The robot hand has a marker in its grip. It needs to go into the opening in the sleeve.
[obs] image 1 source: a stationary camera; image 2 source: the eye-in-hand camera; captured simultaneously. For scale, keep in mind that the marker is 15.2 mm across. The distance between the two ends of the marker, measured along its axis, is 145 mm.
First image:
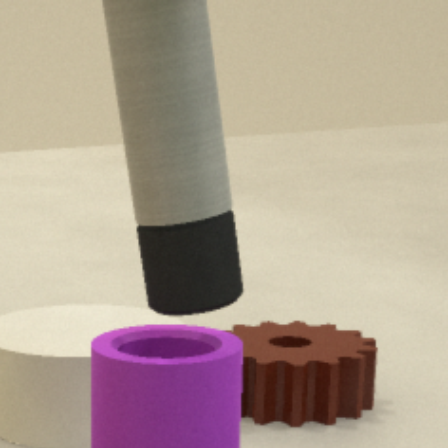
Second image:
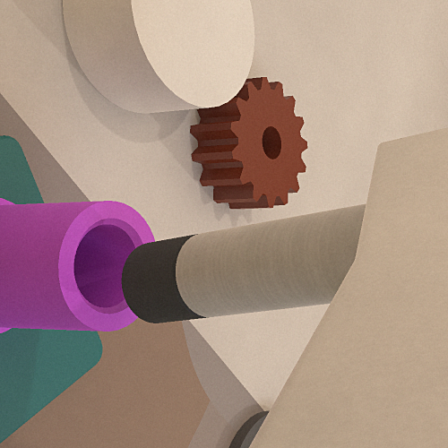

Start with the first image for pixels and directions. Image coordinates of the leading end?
[196, 303]
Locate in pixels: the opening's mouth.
[166, 343]
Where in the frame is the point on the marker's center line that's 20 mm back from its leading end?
[178, 178]
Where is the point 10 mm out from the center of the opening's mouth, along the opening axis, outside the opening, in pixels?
[167, 282]
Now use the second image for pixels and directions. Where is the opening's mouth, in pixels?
[112, 265]
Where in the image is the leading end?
[151, 283]
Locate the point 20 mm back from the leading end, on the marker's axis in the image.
[231, 271]
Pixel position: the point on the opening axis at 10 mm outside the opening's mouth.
[154, 265]
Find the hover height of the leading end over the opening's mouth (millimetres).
6 mm
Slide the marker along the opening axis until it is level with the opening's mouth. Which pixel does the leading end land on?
[125, 283]
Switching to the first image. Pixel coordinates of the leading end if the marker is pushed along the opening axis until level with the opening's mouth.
[195, 342]
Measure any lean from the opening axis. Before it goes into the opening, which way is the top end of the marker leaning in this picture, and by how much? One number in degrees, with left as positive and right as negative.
9°
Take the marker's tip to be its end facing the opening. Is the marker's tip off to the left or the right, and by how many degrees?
The right, 9°
